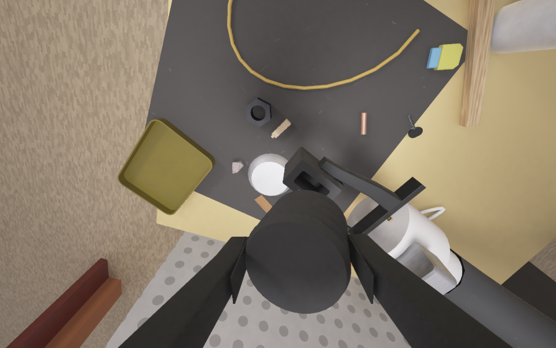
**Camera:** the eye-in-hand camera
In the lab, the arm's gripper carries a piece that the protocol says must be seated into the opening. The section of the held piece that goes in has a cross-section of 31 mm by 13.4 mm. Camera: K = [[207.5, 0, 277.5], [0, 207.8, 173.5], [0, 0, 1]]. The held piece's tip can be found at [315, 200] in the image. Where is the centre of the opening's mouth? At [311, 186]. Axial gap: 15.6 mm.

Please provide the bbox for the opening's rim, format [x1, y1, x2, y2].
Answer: [292, 170, 330, 202]
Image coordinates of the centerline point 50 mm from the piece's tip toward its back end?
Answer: [306, 228]
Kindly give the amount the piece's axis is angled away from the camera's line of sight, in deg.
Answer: 20°
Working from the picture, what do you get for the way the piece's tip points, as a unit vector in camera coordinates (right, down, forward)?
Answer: [0.28, -0.21, 0.94]
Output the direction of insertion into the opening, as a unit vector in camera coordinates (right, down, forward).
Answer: [0.08, -0.39, 0.92]
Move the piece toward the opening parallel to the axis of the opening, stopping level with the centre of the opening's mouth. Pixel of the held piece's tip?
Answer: [313, 191]
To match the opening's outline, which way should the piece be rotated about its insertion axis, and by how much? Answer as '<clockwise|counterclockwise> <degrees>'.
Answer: clockwise 21
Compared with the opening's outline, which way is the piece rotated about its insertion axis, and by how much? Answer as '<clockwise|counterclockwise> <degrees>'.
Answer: counterclockwise 21
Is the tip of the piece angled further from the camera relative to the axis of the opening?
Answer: Yes
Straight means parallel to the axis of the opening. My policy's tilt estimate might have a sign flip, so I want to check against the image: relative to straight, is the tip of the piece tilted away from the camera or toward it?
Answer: The tip is tilted away from the camera.
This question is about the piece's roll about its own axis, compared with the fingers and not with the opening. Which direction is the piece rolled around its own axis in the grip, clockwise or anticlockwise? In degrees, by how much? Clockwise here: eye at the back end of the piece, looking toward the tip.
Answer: Clockwise, 22°
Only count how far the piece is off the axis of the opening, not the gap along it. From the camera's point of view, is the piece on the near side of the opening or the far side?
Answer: The far side.
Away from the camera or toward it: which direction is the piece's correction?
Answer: Toward the camera.
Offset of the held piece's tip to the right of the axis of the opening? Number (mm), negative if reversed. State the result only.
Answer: 0.9
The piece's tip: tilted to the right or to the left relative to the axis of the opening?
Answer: Right
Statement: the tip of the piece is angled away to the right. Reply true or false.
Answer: true
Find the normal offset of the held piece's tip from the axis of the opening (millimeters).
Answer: 5.4 mm
